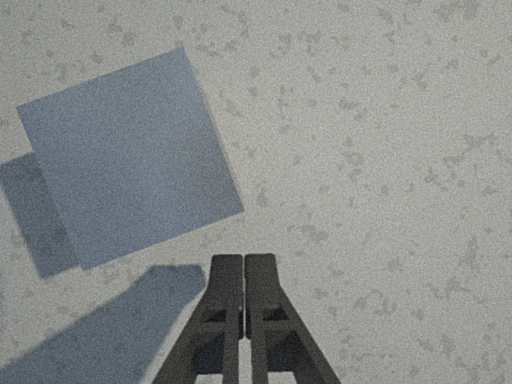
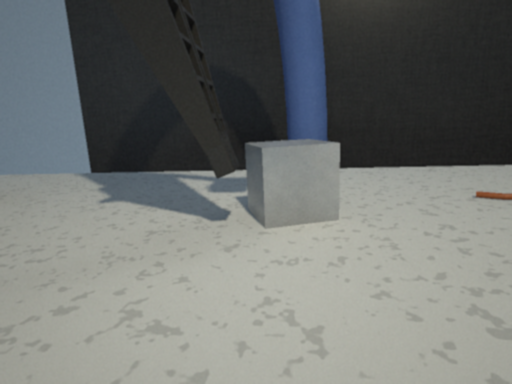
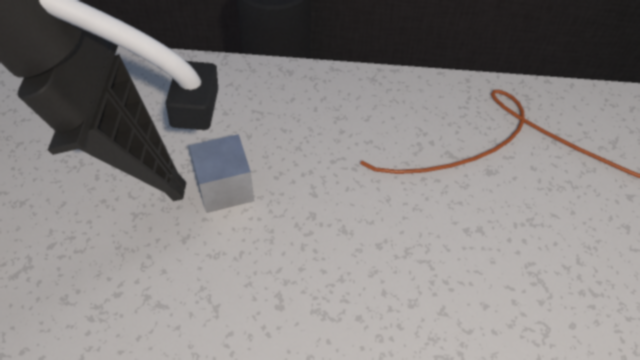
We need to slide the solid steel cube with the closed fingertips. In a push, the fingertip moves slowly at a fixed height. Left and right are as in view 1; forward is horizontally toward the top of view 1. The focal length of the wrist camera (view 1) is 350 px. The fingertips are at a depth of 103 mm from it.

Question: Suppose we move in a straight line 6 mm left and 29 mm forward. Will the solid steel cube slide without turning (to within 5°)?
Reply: No.

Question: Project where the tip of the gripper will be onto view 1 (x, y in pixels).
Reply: (222, 167)

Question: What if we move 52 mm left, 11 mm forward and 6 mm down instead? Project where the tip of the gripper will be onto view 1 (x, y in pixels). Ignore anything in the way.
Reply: (73, 229)

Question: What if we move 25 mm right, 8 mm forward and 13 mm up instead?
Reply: (341, 251)

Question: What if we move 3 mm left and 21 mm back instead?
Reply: (234, 338)

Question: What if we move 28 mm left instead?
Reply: (149, 269)
